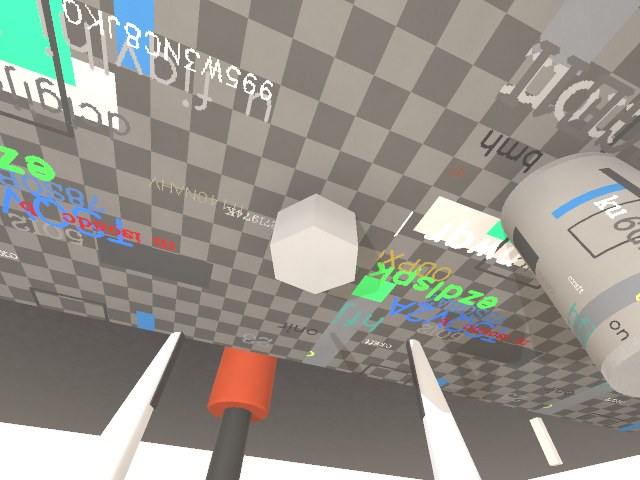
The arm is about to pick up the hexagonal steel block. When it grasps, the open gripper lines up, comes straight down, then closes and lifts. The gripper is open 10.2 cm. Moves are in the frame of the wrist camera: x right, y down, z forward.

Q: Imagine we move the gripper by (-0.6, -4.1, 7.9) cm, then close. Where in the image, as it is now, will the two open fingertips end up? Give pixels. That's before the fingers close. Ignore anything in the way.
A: (226, 243) and (366, 246)

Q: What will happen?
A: It's held firmly, and lifts cleanly.

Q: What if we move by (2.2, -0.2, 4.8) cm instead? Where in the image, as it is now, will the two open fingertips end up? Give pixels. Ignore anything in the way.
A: (254, 307) and (418, 311)

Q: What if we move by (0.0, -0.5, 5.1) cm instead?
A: (221, 301) and (382, 305)
